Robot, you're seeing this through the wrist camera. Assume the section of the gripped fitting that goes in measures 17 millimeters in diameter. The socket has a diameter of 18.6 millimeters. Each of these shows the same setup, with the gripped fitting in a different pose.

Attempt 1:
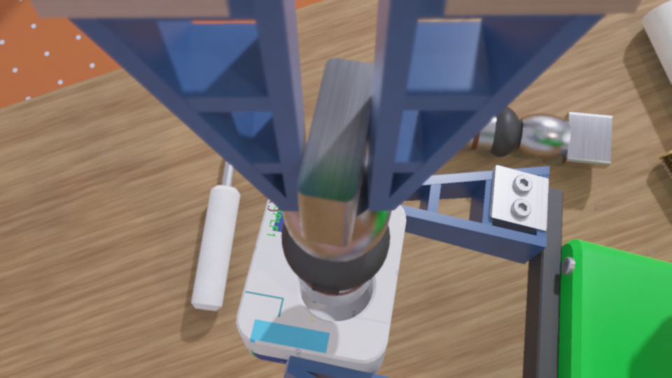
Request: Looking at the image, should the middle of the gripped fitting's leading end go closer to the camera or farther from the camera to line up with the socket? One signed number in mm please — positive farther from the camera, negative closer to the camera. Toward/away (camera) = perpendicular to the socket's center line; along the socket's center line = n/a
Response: 1.9
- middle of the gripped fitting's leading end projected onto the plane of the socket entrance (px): [335, 291]
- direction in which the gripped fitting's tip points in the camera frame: [-0.01, 0.41, 0.91]

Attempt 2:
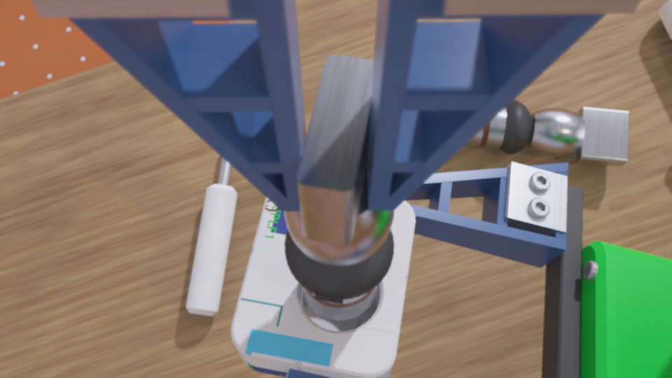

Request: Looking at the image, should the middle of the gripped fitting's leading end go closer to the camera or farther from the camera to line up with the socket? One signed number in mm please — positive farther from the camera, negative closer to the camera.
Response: -0.6
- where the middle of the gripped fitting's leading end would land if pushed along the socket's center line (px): [339, 288]
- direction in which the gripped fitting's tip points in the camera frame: [0.01, 0.47, 0.88]

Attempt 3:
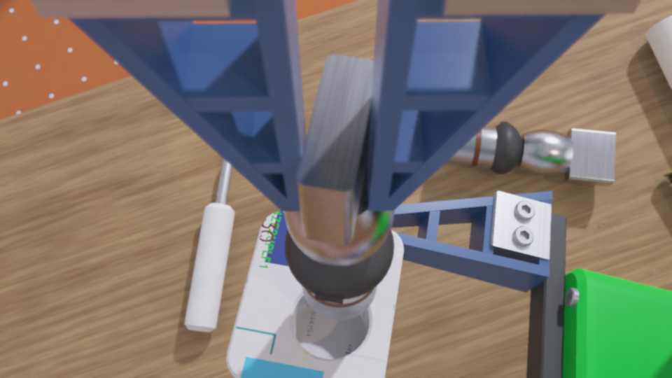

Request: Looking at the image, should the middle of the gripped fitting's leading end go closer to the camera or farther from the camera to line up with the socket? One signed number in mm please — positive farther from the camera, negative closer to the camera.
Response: -4.4
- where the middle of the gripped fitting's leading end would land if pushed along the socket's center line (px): [339, 301]
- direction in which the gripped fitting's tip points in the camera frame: [0.01, 0.47, 0.88]

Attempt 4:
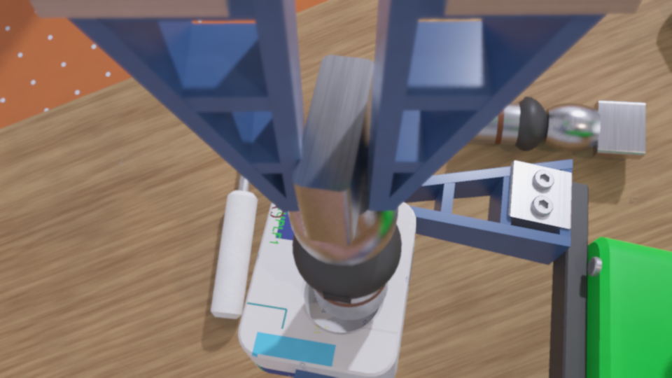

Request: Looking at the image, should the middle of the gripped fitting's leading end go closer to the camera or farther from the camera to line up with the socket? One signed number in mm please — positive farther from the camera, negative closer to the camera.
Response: 0.7
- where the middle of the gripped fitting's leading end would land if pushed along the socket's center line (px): [352, 294]
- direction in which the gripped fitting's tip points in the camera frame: [0.05, 0.47, 0.88]

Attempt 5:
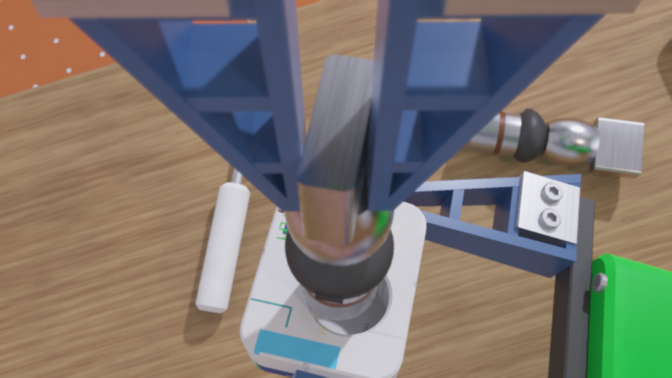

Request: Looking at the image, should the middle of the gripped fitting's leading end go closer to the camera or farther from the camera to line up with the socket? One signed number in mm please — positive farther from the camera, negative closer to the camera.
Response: -0.9
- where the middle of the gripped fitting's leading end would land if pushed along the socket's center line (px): [339, 290]
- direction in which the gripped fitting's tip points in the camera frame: [0.01, 0.47, 0.88]
